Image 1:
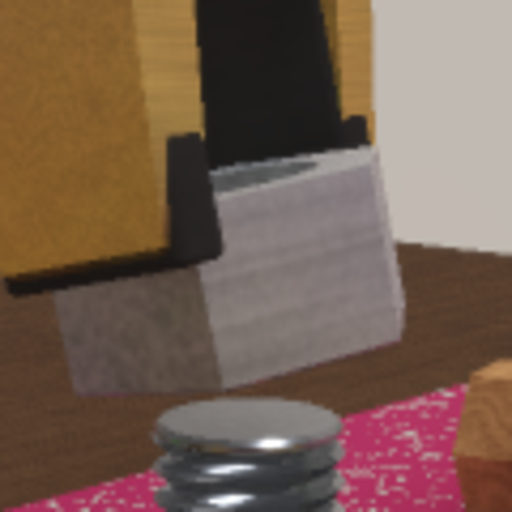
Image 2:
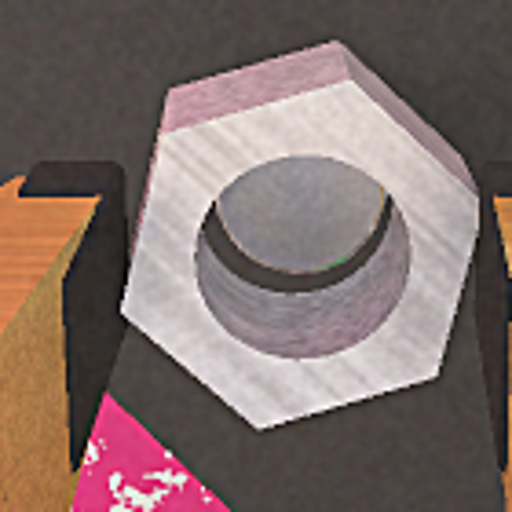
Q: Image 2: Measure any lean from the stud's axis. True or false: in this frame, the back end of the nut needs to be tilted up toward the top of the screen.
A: True

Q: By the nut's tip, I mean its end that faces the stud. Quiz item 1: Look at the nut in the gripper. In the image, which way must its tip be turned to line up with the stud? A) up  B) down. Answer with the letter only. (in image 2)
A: B

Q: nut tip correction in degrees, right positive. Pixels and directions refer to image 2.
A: 4

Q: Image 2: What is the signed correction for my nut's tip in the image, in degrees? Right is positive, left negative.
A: 4°

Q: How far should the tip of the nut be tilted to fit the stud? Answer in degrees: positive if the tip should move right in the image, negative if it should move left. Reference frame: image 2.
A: +4°
